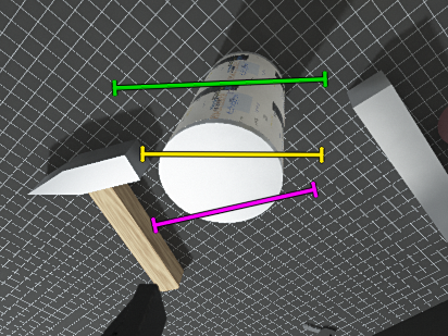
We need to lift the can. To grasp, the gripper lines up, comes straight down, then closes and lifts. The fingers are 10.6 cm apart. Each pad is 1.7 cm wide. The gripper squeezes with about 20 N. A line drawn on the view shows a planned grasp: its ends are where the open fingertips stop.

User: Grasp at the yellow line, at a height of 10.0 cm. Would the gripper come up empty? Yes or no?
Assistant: No
